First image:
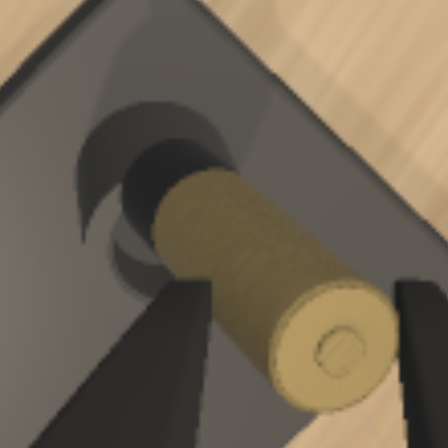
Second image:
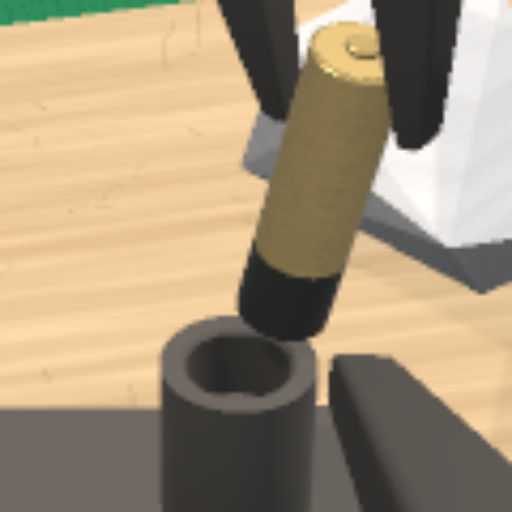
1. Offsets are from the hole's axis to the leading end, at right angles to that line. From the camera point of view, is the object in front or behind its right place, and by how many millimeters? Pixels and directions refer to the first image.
In front, 9.9 mm

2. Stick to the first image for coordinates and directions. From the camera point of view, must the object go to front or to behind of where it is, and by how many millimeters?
To behind, 9.9 mm

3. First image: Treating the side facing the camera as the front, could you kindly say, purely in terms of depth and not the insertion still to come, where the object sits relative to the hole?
In front of it

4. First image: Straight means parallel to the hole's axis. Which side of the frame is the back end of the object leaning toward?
Right

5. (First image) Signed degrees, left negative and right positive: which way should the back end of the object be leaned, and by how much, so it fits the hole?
-12.7°

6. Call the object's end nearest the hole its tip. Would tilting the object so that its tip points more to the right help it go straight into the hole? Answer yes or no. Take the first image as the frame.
yes
